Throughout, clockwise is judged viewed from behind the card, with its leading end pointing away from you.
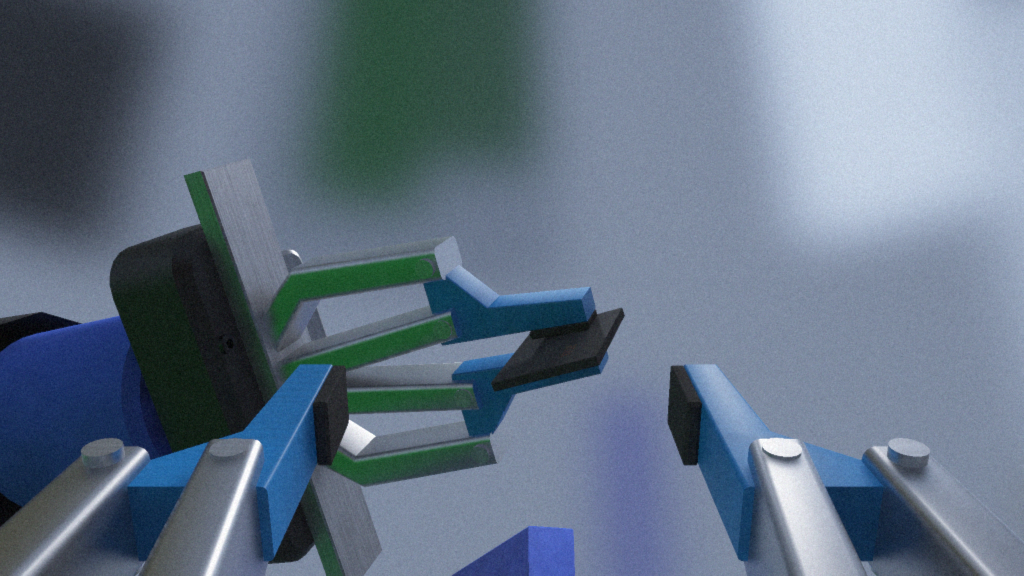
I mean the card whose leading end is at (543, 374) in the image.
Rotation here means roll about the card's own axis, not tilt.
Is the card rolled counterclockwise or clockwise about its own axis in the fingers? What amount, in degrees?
Clockwise, 5°
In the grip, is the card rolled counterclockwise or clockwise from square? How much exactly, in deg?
Clockwise, 5°
